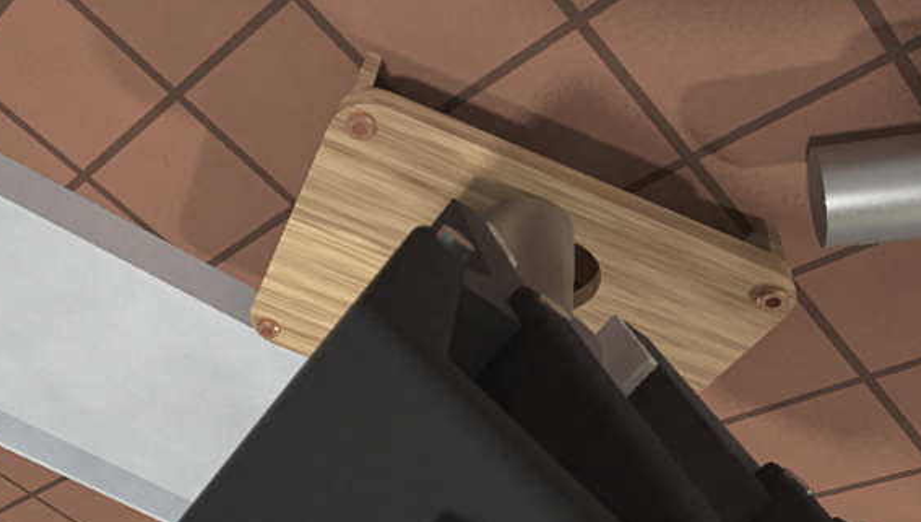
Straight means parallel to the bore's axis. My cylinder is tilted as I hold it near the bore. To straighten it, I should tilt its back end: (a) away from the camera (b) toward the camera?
b

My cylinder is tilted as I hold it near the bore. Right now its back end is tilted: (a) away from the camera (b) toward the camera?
a

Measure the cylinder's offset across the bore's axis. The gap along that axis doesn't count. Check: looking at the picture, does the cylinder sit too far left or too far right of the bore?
Too far left

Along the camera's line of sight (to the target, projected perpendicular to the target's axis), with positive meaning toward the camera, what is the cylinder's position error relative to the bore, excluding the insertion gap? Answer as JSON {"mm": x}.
{"mm": 12}
